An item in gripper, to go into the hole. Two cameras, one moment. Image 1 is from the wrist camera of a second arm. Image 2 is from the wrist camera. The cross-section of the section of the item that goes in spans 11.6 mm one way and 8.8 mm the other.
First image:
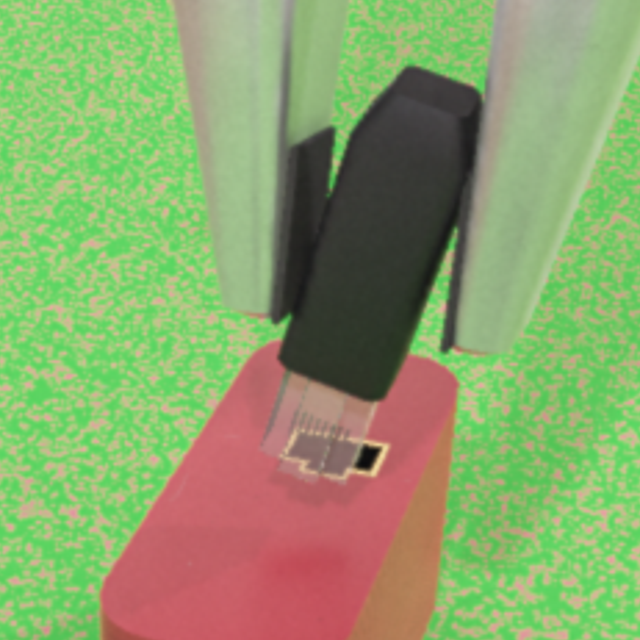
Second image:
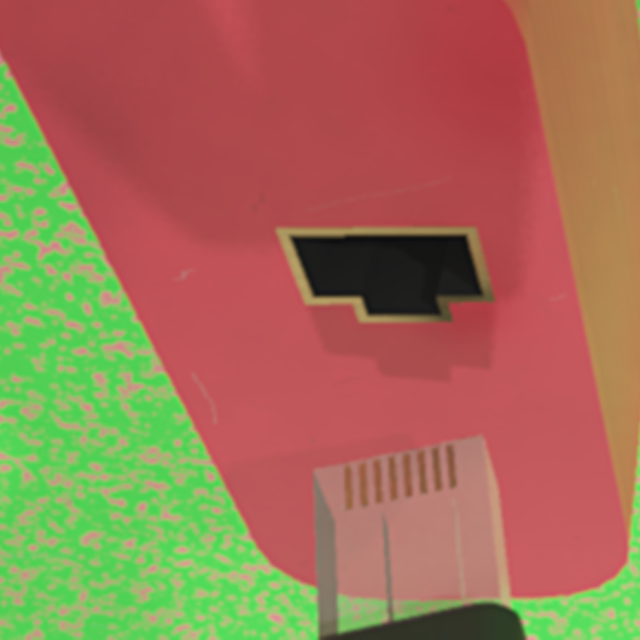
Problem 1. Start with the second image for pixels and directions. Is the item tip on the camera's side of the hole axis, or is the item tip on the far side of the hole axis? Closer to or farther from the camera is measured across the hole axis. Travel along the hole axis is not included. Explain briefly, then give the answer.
The second image: tip at [407, 475], hole at [388, 265]
The first image: tip at [307, 456], hole at [334, 451]
Let g be the gap along the axis, d the offset away from the second image's camera, and s the offset to the right in the second image
s ≈ 4.2 mm
In the second image it looks 14.1 mm out along the axis: 0.8 g + 0.6 d - 0.01 s = 14.1
In the first image it looks -0.8 mm out along the axis: 0.84 g - 0.46 d - 0.28 s = -0.8
Solving: g = 7.7 mm, d = 13.3 mm
=> far side

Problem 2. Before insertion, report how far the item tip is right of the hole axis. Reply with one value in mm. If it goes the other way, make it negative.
4.2

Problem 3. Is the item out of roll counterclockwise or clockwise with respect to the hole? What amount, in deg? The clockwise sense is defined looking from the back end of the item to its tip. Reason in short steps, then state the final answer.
Across its tip, its midline runs from [324, 493] to [490, 458]
Matched to the hole, that would run from [324, 493] to [490, 458]
So it's rolled about 0°
=> 0 degrees

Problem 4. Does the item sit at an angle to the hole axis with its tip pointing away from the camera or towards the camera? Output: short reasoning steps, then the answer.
If it were straight, the item would be seen about 60° from end-on
It's seen about 56° from end-on
Its back end leans 60 - 56 = 4° towards the camera, so its tip points away from the camera
=> away
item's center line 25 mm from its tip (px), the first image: [365, 292]
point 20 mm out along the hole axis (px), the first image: [343, 321]
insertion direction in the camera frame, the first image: [0.01, 0.82, 0.58]
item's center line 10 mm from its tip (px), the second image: [416, 601]
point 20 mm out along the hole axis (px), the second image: [327, 529]
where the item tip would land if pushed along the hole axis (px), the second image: [425, 384]
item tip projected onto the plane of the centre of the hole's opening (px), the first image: [304, 506]

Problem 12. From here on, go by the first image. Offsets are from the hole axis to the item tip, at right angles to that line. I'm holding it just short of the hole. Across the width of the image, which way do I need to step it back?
To the right.
